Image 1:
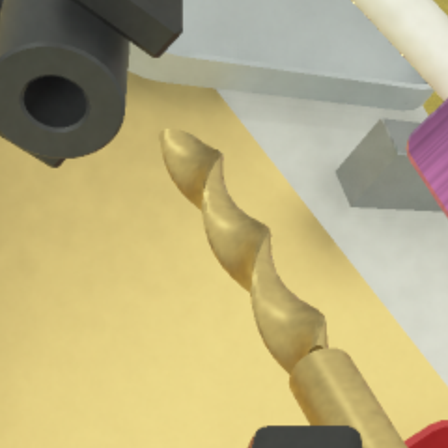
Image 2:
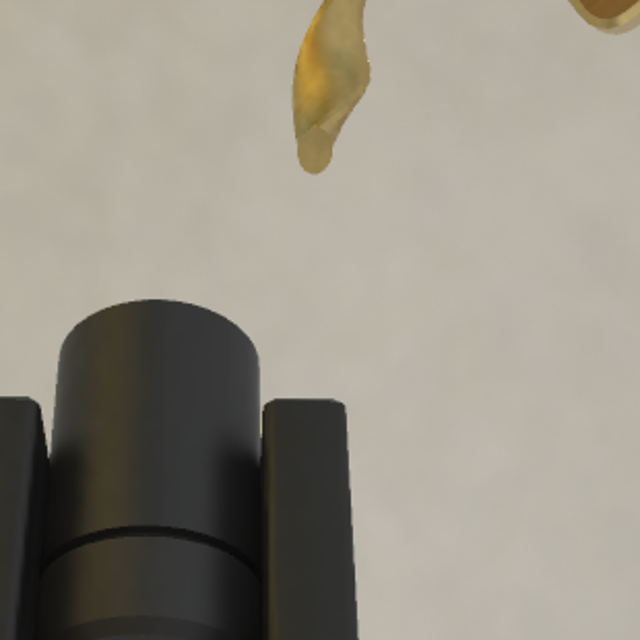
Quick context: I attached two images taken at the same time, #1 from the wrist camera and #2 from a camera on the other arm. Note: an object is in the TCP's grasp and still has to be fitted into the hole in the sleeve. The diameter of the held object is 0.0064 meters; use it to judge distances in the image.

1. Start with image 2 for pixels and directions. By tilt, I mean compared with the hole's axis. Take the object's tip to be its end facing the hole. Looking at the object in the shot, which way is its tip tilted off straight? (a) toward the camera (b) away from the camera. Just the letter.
b
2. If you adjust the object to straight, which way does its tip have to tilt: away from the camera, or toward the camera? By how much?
Toward the camera, 12 degrees
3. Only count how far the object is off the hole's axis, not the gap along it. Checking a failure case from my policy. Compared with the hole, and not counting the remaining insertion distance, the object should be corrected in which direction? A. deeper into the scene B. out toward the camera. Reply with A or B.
A
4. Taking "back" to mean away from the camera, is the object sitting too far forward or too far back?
too far forward
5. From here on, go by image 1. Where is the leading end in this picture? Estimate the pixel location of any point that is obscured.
(183, 143)
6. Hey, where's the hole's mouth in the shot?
(55, 104)
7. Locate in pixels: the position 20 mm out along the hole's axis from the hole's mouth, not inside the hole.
(41, 194)
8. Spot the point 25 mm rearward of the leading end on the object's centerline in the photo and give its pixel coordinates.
(253, 260)
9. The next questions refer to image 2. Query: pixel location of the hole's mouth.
(159, 363)
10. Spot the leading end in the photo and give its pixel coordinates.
(315, 151)
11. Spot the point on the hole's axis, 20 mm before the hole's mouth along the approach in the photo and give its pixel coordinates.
(166, 190)
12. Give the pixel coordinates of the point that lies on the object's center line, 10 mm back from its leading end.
(336, 55)
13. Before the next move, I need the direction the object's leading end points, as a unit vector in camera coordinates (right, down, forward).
[-0.21, 0.91, -0.37]
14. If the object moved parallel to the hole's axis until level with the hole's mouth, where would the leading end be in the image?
(321, 284)
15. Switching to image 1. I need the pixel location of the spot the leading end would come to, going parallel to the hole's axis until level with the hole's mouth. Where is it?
(184, 81)
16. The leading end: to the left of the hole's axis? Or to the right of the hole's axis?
Right
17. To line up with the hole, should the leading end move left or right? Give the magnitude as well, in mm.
14.8 mm left
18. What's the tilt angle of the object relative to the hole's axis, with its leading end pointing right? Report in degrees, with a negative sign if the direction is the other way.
-16
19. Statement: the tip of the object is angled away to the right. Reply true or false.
false
